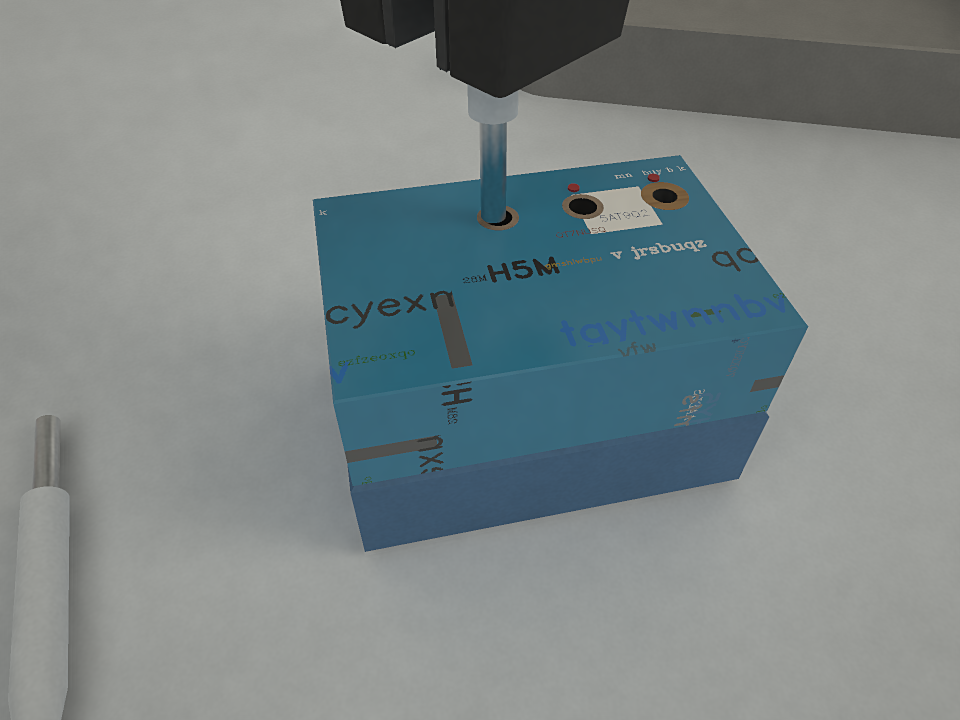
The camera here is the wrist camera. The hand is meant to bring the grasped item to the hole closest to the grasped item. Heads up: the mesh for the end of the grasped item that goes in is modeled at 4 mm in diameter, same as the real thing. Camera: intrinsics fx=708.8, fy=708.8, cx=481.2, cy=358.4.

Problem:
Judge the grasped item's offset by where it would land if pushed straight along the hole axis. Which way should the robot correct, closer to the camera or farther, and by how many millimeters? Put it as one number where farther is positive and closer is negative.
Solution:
+1 mm
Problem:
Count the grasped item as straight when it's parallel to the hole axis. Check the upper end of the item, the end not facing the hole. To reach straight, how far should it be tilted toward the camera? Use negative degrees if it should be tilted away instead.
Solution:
2°
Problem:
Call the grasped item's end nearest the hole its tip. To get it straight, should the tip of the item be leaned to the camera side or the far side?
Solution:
Lean it 2° to the far side.
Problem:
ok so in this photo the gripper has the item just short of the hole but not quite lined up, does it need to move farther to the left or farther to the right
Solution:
farther to the right
